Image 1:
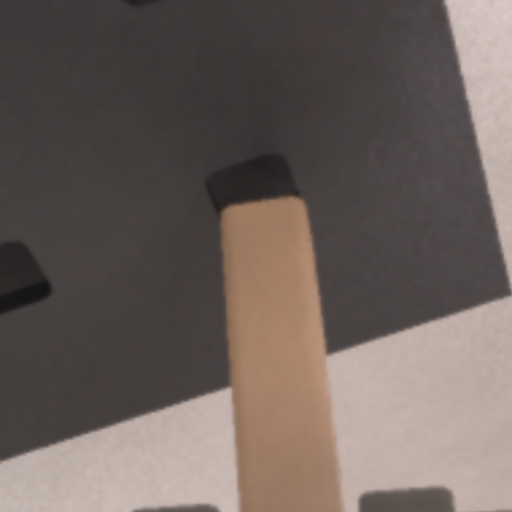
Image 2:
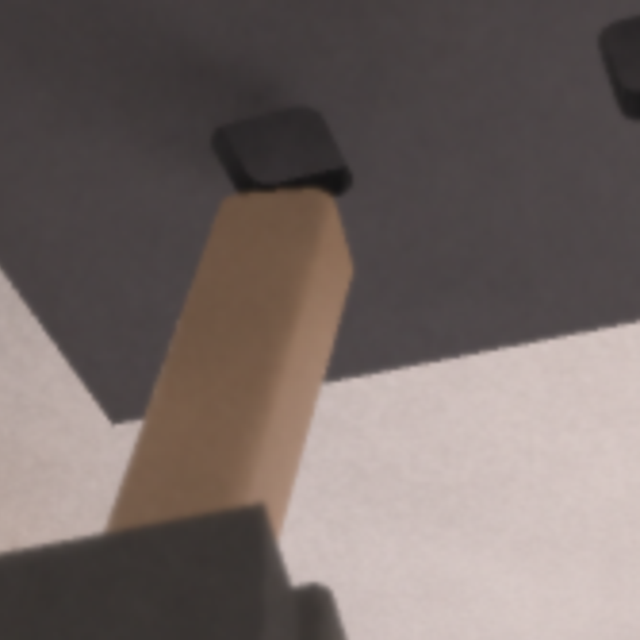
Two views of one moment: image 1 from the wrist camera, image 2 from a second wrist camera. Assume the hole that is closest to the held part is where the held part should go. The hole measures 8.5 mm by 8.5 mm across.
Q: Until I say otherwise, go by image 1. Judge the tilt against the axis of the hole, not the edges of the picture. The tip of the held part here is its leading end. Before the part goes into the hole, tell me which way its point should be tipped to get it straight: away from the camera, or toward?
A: Away
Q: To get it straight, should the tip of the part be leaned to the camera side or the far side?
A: Lean it 4° to the far side.
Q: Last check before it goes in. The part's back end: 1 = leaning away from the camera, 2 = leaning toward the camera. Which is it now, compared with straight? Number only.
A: 1
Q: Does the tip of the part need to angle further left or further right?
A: Further left
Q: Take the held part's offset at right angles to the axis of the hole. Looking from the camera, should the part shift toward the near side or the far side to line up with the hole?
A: Far side
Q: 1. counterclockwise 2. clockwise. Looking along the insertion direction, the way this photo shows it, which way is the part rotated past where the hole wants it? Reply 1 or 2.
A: 2
